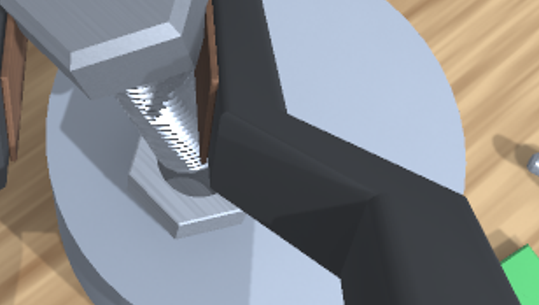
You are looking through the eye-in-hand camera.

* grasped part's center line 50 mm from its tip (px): (136, 32)
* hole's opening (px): (197, 157)
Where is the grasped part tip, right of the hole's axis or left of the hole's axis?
left
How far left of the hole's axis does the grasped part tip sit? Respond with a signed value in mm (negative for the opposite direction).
2.7
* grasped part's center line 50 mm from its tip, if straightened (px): (216, 22)
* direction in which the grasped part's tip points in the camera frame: [0.22, 0.42, 0.88]
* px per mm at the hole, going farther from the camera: 4.8
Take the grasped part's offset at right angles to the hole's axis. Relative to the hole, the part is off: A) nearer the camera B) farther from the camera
B
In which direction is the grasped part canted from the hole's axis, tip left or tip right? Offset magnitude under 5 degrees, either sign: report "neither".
right
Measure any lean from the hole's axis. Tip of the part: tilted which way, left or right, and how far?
13° to the right
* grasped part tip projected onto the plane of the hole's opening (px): (186, 148)
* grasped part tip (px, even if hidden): (189, 134)
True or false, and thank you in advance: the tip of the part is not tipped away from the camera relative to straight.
False
